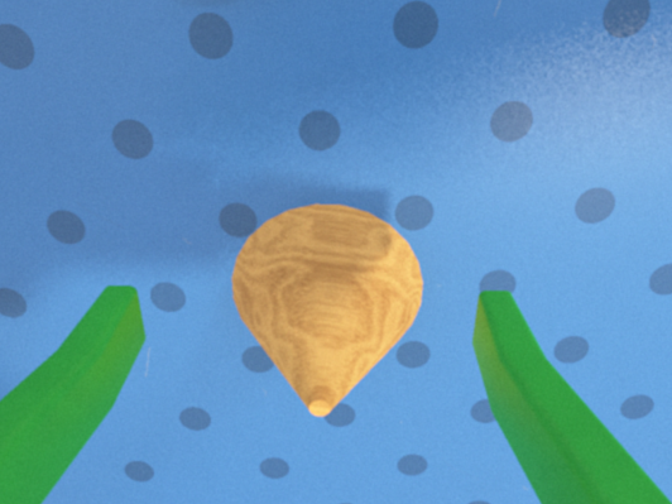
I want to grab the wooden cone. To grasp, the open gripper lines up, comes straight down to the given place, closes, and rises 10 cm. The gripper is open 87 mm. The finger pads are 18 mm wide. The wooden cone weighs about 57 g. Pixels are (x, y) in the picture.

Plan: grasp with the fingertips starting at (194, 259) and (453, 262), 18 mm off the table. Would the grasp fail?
Yes
